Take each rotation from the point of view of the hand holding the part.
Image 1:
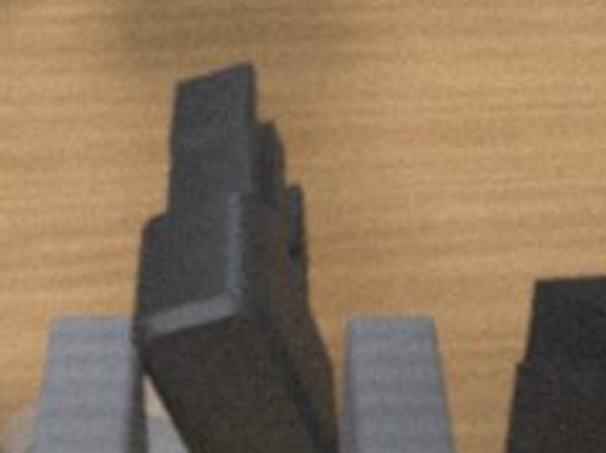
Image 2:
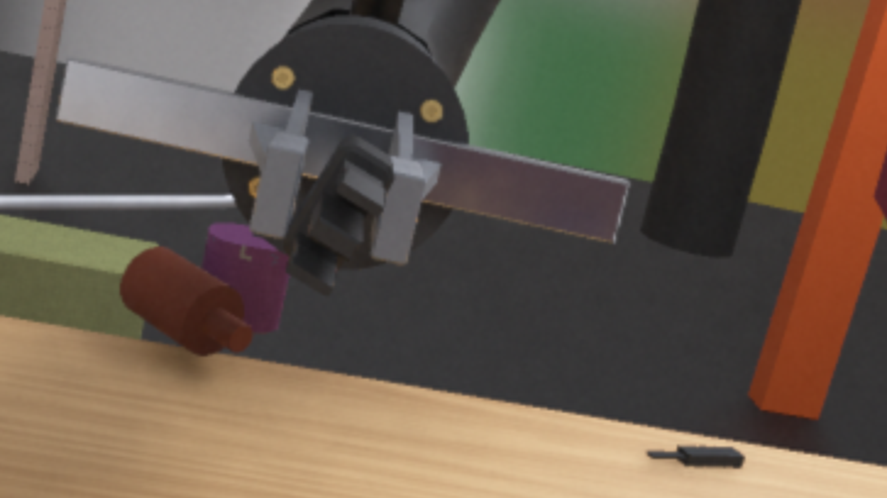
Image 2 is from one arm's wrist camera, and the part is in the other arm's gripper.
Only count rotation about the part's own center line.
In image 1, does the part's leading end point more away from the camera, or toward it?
Away

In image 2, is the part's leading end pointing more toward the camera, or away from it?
Toward

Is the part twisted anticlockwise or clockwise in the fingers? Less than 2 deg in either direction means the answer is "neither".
Anticlockwise
